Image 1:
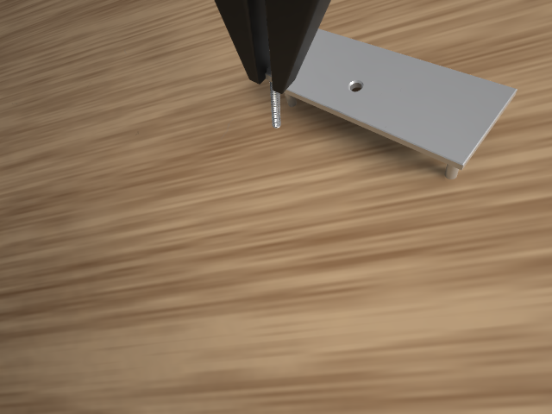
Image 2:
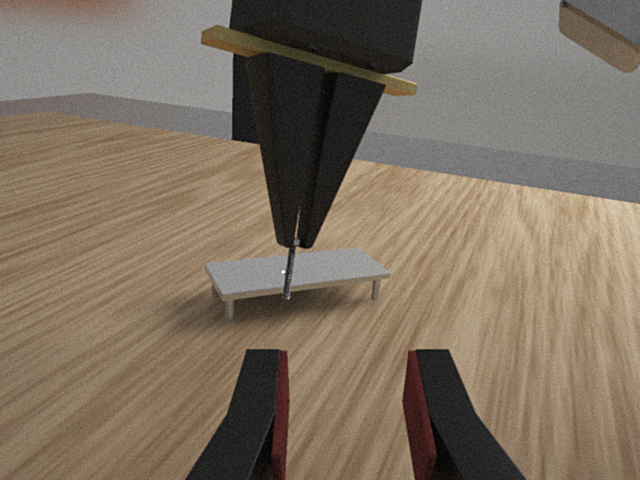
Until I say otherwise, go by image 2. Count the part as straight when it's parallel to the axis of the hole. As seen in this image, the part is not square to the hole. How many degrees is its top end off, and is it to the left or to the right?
5 degrees, to the right
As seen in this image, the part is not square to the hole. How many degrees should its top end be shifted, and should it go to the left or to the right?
5 degrees, to the left
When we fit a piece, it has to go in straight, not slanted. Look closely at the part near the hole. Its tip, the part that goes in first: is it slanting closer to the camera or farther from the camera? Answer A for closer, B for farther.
A
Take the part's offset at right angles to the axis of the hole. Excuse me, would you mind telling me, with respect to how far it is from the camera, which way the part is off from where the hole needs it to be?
Too near the camera
